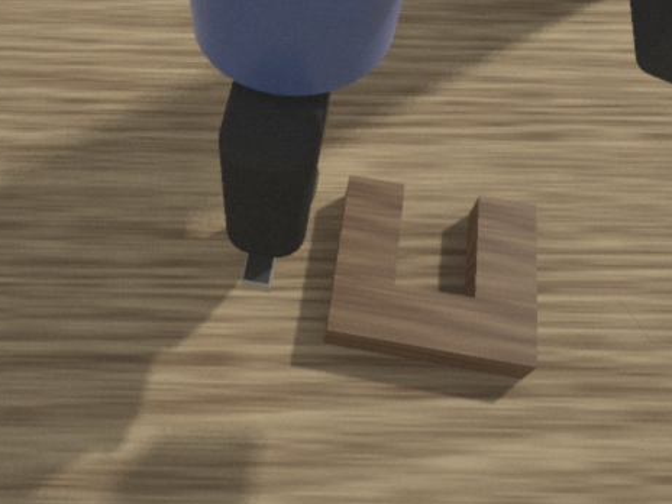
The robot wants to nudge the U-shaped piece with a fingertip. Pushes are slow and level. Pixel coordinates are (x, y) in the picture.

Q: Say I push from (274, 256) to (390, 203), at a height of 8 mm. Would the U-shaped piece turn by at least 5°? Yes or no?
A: Yes
